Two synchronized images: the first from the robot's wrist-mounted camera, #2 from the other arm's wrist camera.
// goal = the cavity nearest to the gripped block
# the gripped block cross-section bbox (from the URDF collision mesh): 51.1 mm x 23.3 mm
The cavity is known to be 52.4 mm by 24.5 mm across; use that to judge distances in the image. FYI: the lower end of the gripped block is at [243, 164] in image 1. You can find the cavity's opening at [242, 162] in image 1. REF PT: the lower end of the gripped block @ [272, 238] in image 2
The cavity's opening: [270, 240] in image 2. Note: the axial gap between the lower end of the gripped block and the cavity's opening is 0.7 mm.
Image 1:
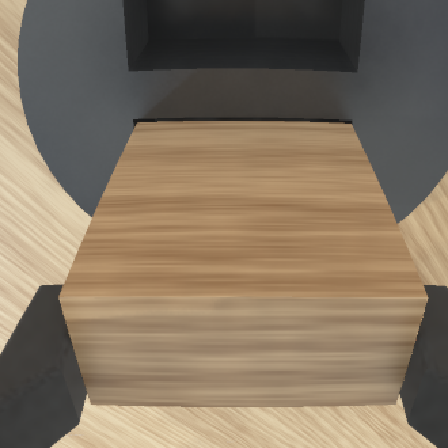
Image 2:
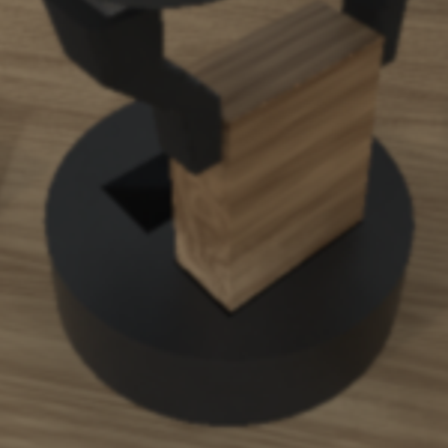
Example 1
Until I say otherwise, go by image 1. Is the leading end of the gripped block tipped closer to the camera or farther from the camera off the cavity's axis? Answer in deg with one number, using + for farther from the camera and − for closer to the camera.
2.3

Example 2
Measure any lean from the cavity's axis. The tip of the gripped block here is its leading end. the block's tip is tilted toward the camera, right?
no

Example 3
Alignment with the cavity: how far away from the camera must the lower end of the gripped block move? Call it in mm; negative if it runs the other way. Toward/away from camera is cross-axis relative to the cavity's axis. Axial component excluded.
0
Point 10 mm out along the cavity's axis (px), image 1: [242, 182]
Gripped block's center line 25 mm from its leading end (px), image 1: [243, 215]
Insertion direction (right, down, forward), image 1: [-0.02, -0.68, 0.73]
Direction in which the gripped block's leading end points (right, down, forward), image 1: [-0.02, -0.65, 0.76]
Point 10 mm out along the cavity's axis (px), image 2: [272, 217]
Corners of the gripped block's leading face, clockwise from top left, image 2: [177, 259], [307, 176], [362, 218], [230, 311]
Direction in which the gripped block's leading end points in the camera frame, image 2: [0.00, 0.80, 0.59]
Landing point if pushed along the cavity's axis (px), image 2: [271, 240]
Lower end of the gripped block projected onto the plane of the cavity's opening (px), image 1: [243, 162]
